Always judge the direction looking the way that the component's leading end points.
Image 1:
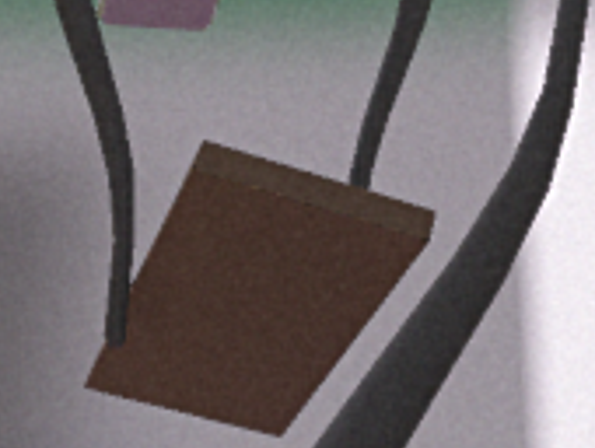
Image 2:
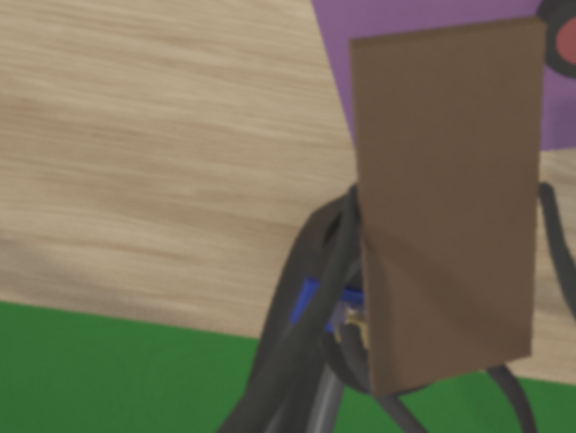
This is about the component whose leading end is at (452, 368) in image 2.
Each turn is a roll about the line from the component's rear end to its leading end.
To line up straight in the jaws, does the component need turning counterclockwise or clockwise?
Clockwise
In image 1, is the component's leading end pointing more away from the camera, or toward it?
Toward
